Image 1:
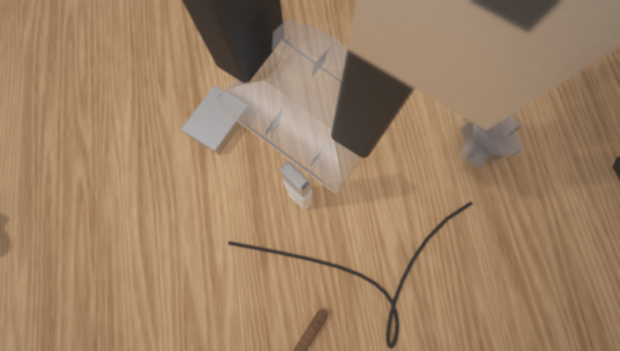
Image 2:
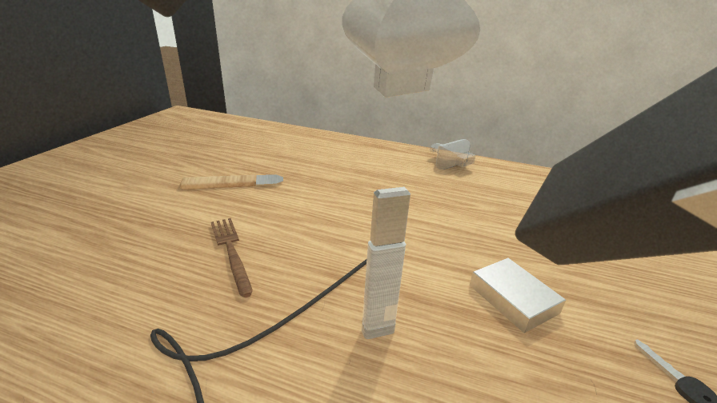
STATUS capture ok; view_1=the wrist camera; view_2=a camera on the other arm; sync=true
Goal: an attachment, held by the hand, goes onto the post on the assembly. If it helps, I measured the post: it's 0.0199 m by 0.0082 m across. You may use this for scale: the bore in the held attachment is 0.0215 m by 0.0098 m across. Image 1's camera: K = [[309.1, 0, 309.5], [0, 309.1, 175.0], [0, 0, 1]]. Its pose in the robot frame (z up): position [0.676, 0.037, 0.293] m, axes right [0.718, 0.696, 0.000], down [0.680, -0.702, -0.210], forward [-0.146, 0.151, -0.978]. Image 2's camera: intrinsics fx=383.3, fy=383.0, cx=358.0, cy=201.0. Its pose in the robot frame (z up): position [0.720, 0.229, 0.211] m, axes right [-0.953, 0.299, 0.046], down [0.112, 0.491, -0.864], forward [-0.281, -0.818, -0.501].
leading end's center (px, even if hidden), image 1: (295, 145)
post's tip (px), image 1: (294, 174)
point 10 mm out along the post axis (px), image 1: (293, 170)
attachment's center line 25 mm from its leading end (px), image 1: (303, 117)
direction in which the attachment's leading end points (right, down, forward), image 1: [-0.16, 0.30, 0.94]
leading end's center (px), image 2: (401, 88)
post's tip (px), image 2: (392, 189)
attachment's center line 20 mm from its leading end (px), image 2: (407, 45)
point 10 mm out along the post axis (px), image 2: (394, 173)
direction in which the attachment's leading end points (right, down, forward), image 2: [-0.05, 0.75, 0.65]
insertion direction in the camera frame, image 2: [-0.05, 0.86, 0.50]
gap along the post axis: 5.59 cm
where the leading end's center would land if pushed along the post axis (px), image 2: (391, 192)
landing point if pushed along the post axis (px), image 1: (299, 173)
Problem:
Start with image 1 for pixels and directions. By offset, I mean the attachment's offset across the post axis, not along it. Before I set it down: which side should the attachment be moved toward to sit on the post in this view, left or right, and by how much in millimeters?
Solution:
Left, 3.1 millimeters
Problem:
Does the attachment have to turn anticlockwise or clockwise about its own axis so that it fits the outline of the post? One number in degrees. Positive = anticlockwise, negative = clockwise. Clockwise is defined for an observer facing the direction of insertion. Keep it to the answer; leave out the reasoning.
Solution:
-8.0
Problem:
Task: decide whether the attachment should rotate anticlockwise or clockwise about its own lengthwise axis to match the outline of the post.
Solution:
clockwise
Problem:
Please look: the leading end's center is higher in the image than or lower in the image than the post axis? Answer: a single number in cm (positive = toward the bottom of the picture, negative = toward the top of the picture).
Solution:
-0.06
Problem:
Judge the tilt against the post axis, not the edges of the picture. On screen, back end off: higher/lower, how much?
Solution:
Higher, 5.6°
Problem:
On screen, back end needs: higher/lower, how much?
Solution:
Lower, 5.6°
